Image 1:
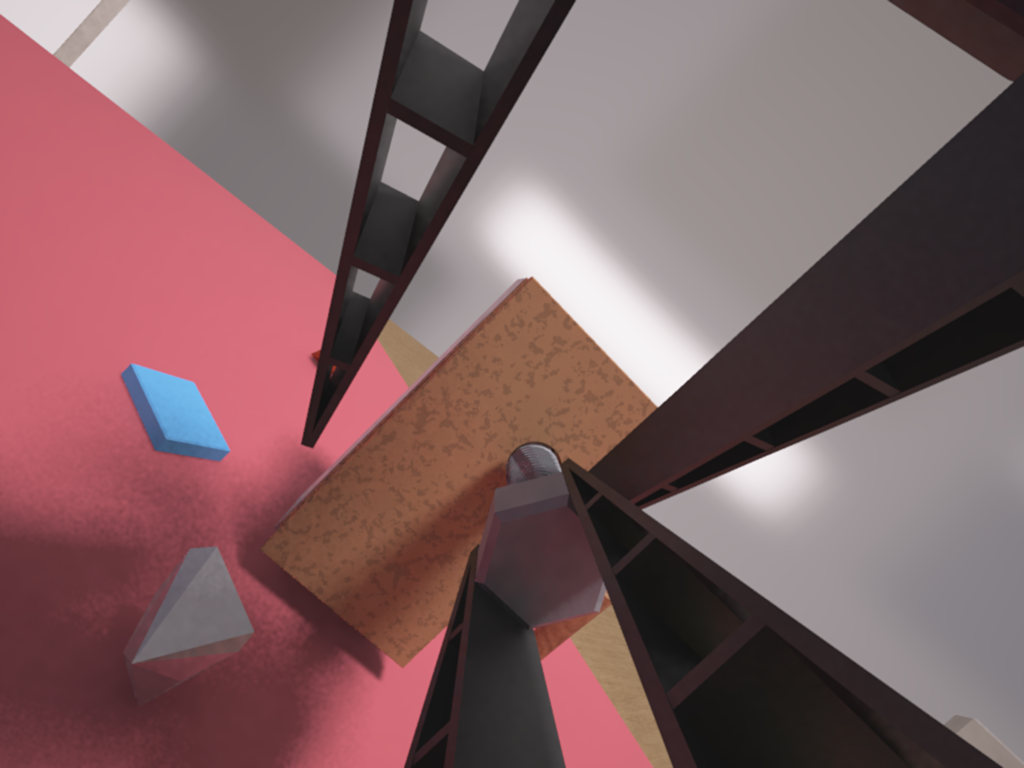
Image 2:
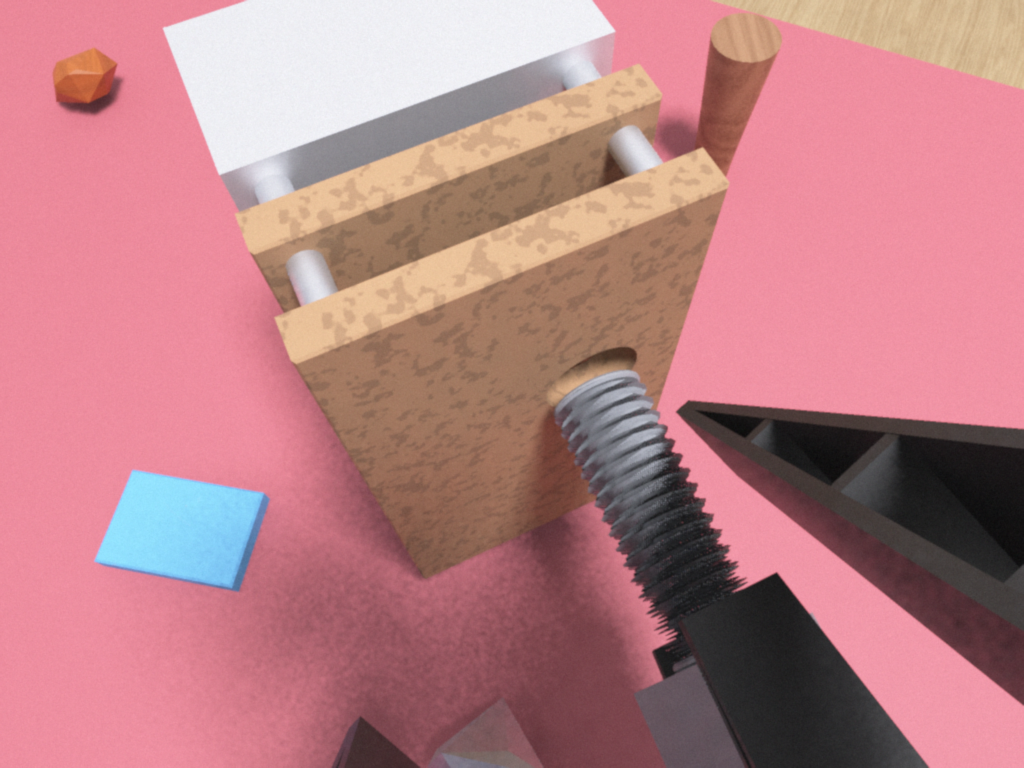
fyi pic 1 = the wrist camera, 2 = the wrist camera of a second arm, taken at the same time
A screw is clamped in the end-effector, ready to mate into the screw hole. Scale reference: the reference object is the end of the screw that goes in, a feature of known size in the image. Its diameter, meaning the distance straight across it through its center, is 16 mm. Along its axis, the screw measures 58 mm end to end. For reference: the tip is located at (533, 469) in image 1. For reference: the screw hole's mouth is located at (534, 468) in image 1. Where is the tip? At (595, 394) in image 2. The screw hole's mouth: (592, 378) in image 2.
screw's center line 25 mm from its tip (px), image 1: (538, 501)
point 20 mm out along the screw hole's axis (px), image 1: (542, 493)
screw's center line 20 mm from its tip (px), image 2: (650, 503)
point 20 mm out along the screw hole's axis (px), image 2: (651, 481)
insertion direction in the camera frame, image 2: [-0.42, -0.81, 0.41]
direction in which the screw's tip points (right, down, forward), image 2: [-0.38, -0.84, 0.39]
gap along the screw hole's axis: 2.9 mm
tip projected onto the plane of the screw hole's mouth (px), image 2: (587, 380)
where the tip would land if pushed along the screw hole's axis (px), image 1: (532, 466)

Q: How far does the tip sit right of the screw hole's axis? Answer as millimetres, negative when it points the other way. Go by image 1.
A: -0.4

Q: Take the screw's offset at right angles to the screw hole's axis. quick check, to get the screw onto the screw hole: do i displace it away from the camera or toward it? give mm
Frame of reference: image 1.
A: away from the camera, 0.8 mm

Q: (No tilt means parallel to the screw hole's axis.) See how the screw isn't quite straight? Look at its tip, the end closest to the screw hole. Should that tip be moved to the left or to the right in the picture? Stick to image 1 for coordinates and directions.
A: Left

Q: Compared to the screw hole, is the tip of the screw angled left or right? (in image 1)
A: Right.

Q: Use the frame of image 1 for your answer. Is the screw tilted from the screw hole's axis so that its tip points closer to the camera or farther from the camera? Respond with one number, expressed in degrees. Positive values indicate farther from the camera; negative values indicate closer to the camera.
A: 1.4

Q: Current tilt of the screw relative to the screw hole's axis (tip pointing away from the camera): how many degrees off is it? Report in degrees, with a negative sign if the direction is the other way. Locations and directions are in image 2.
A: -1.1
